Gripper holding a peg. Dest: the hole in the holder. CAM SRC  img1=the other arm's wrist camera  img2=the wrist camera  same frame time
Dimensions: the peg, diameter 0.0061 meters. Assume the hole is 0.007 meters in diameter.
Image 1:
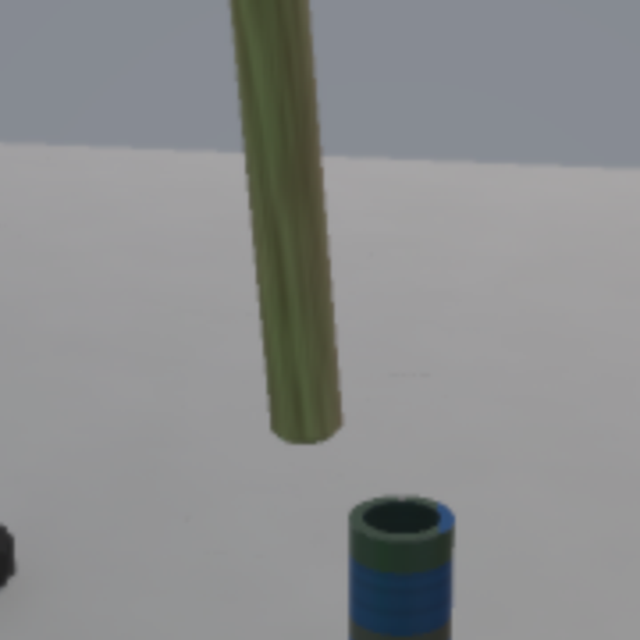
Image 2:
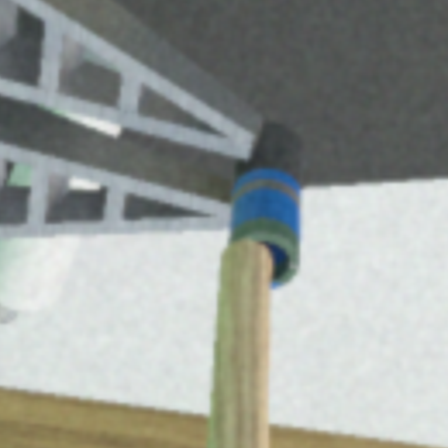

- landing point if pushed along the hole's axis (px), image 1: [308, 530]
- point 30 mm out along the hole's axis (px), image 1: [407, 184]
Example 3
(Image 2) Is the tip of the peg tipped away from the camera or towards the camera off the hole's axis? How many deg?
4 deg away
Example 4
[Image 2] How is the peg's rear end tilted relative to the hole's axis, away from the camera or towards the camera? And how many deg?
4 deg towards
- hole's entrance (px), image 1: [401, 517]
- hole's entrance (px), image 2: [263, 262]
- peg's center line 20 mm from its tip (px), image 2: [241, 367]
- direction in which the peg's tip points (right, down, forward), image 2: [0.03, -0.52, 0.85]
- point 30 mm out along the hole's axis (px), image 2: [252, 439]
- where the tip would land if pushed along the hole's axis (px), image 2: [249, 209]
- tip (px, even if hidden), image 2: [246, 256]
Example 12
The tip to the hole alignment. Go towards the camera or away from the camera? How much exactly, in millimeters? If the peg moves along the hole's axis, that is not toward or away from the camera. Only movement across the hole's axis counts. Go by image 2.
8.4 mm away
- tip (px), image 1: [307, 435]
